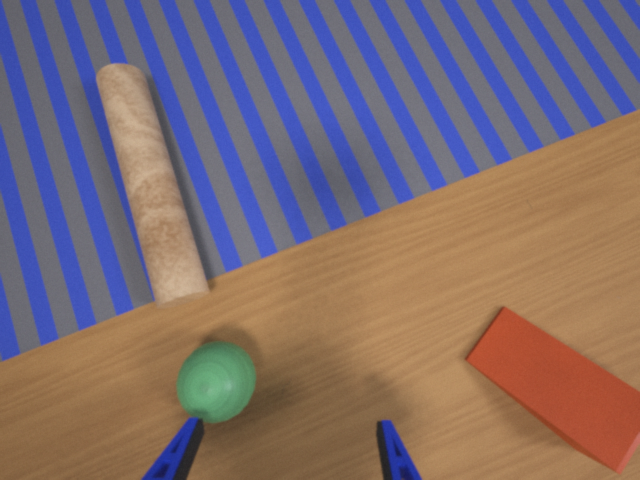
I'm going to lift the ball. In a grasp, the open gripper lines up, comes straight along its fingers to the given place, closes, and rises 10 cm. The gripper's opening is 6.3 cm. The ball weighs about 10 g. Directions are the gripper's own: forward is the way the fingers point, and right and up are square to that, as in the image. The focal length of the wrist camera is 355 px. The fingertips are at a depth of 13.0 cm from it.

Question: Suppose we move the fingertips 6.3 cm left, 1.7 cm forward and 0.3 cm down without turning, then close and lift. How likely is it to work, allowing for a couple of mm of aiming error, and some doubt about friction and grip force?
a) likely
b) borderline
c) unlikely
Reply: c
